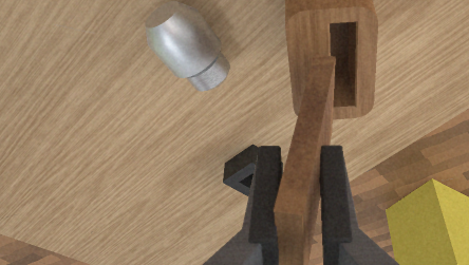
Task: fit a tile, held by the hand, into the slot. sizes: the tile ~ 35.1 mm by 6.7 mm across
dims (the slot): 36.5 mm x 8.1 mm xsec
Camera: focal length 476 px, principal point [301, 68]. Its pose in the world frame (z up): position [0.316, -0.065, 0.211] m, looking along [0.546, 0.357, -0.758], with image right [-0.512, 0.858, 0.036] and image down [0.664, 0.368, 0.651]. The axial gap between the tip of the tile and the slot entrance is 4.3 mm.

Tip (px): [323, 95]
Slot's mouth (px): [343, 68]
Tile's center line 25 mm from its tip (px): [311, 154]
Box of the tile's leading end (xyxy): [313, 53, 335, 131]
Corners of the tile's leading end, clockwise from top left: [313, 53], [335, 56], [332, 131], [313, 129]
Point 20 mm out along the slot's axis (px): [350, 112]
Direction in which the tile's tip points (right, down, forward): [0.18, -0.65, 0.74]
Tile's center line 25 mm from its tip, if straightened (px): [329, 154]
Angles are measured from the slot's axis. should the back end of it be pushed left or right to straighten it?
right
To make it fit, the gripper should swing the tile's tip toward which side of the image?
Left
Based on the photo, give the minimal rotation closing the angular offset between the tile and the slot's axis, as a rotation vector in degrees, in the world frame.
[-10, -7, 0]
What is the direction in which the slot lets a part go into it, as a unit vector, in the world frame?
[0.00, 0.00, -1.00]
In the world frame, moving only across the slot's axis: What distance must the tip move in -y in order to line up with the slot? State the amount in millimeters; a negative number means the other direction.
-1.6
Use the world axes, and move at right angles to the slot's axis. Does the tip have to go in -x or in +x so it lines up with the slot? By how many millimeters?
-x, 10.0 mm
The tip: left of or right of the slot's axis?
Left
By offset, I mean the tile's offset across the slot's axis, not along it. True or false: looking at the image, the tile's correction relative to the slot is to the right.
True
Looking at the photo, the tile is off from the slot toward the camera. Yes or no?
No
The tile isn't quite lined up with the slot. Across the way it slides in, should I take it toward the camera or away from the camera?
toward
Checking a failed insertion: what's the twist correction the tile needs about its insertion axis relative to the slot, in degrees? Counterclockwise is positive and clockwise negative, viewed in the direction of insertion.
2.8°
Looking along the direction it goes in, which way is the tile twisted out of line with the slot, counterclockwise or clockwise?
It's twisted 2.8° clockwise out of line.
